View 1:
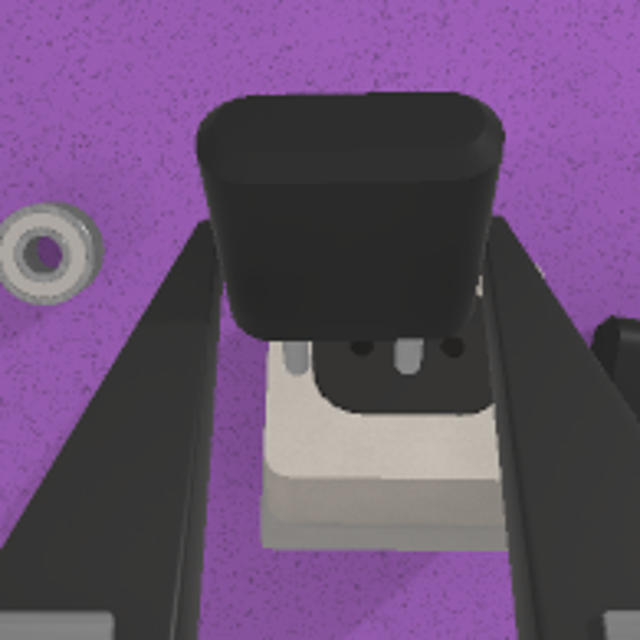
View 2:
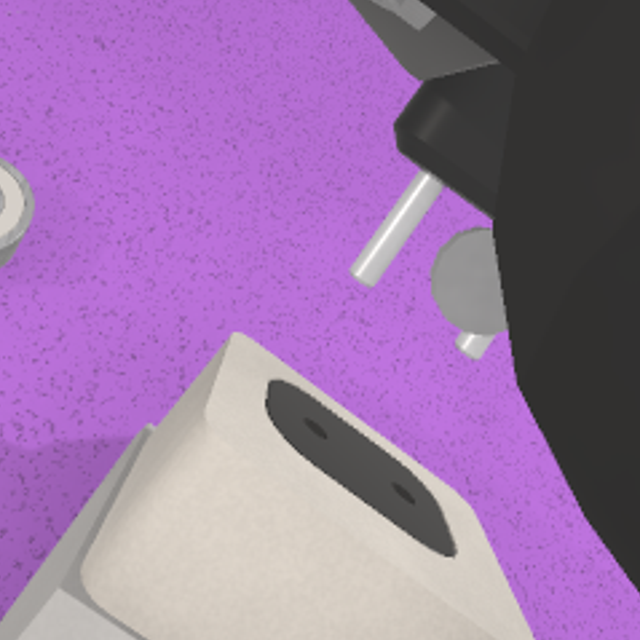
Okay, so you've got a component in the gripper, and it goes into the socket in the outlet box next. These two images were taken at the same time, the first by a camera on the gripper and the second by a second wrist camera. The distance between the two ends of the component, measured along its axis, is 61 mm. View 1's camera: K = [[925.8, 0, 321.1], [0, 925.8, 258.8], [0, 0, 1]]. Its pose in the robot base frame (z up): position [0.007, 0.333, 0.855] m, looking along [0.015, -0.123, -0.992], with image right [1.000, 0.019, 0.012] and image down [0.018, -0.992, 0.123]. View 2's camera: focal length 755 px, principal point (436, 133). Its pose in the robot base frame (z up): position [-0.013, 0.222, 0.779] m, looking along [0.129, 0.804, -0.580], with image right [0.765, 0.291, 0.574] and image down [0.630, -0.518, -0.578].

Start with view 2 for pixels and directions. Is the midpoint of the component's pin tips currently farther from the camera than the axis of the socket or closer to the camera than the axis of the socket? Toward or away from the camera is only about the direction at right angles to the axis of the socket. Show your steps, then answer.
View 2: tip at (412, 317), socket at (359, 460)
View 1: tip at (352, 365), socket at (407, 345)
Let g be the gap along the axis, d the offset away from view 2's camera, and s the offset to the right in view 2
s ≈ -7.0 mm
In view 2 it looks 19.3 mm out along the axis: 0.97 g + 0.25 d + 0.01 s = 19.3
In view 1 it looks -5.1 mm out along the axis: 0.52 g + 0.85 d - 0.06 s = -5.1
Solving: g = 25.7 mm, d = -22.2 mm
So: closer

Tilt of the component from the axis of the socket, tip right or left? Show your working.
Tip at (412, 317)
20 mm back along its center line: (491, 204)
If it were straight, that would be at (496, 208)
The difference has a component of 6.8 px left
At about 6.8 px/mm, that's 6.8 / 6.8 = 1.0 mm
Its tail end leans asin(1.0 / 20) = 3° that way, so its tip points right
So: right

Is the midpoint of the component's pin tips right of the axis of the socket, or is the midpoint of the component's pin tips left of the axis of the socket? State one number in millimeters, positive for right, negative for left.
-7.0

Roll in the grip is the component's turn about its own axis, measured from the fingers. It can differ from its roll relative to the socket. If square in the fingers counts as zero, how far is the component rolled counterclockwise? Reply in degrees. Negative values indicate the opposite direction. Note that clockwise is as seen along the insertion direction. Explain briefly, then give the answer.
Across its tip, its midline runs from (347, 272) to (476, 360)
Square in the fingers, that would run from (347, 272) to (476, 360)
So it's rolled about 0°
So: 0

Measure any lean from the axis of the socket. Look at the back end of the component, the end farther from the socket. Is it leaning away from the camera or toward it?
Toward it

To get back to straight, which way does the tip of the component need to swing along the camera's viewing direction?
Toward the camera

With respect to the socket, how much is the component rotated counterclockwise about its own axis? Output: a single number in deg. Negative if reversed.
0
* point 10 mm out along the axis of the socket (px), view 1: (412, 320)
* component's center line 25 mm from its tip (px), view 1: (351, 285)
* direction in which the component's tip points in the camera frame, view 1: [0.03, 0.57, 0.82]
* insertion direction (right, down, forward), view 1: [-0.02, 0.58, 0.81]
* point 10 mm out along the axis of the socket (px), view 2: (397, 412)
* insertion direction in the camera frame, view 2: [-0.62, 0.78, -0.12]
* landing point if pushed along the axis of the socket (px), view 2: (299, 464)
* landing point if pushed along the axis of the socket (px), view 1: (346, 429)
